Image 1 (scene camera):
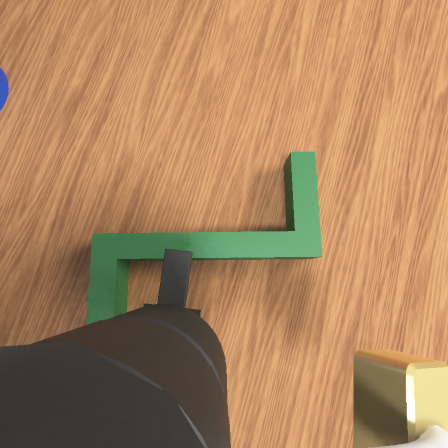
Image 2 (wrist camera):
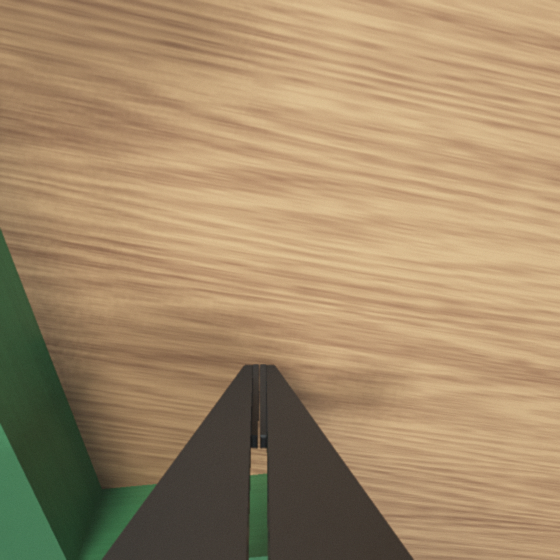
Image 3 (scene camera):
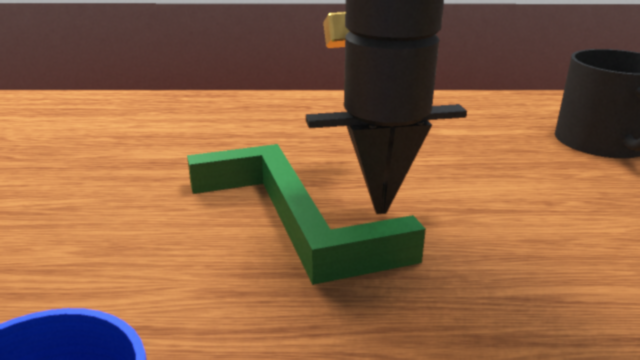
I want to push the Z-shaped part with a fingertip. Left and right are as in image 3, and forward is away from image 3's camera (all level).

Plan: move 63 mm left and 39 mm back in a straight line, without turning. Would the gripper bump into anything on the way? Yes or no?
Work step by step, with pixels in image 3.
Path of the gripper's tip: (380, 213) to (299, 240)
Height above the table: 4 mm to 4 mm
After 48 mm, a finger hits the Z-shaped part at (316, 207).
Answer: Yes
